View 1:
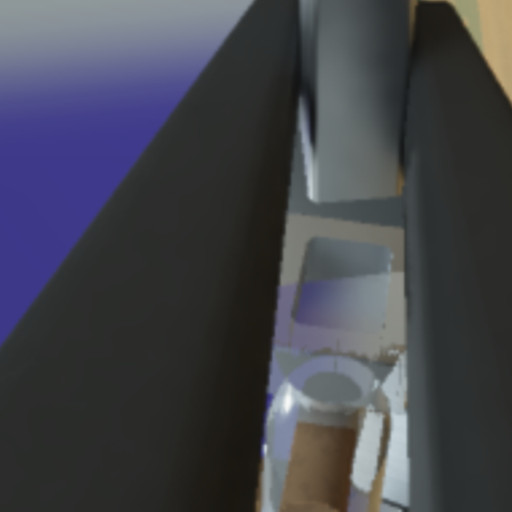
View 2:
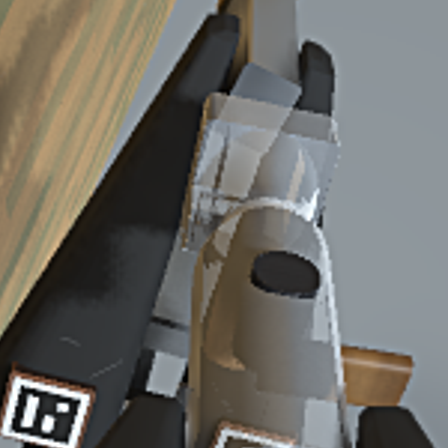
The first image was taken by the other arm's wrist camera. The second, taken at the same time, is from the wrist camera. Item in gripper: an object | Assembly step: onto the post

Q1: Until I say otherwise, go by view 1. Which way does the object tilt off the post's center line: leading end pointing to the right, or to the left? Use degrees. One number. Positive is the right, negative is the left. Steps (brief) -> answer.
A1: Leading end at x=343, y=282
30 mm back along its center line: x=328, y=428
If it were straight, that would be at x=339, y=418
The difference has a component of 9.9 px to the left
At about 6.72 px/mm, that's 9.9 / 6.72 = 1.5 mm
Its rear end leans asin(1.5 / 30) = 3° that way, so its leading end points to the right
So: 3
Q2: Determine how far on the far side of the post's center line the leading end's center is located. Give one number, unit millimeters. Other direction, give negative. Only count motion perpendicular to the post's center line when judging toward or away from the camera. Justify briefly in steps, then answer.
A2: View 1: leading end at x=343, y=282, post at x=349, y=156
View 2: leading end at x=256, y=170, post at x=256, y=109
Let g be the gap along the axis, d the offset away from view 1's camera, and s the offset to the right in view 1
s ≈ -0.2 mm
In view 1 it looks 16.4 mm out along the axis: 0.74 g - 0.68 d = 16.4
In view 2 it looks 9.3 mm out along the axis: 0.41 g - 0.87 d - 0.28 s = 9.3
Solving: g = 21.9 mm, d = -0.3 mm
So: -0.3
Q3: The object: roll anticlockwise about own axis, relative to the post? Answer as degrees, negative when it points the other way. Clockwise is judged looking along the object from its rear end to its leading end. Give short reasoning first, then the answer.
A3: Across its leading end, its midline runs from x=268, y=272 to x=418, y=293
Matched to the post, that would run from x=267, y=286 to x=417, y=278
So it's rolled about 14° anticlockwise
So: 14
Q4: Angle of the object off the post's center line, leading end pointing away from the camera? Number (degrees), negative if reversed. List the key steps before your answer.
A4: Leading end at x=343, y=282
30 mm back along its center line: x=328, y=428
If it were straight, that would be at x=339, y=418
The difference has a component of 10.2 px nearer to the camera
At about 6.28 px/mm, that's 10.2 / 6.28 = 1.6 mm
Its rear end leans asin(1.6 / 30) = 3° that way, so its leading end points further from the camera
So: 3
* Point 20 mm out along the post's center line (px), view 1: x=345, y=270
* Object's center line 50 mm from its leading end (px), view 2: x=264, y=385
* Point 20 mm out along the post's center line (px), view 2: x=255, y=162
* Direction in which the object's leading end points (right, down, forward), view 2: [-0.05, -0.66, 0.75]
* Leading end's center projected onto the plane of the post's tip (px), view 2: x=257, y=111
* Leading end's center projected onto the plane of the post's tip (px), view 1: x=347, y=158
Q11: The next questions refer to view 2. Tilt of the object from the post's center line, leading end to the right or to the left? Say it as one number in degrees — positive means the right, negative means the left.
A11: -2
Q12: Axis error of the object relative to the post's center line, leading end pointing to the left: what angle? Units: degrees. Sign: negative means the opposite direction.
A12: 2
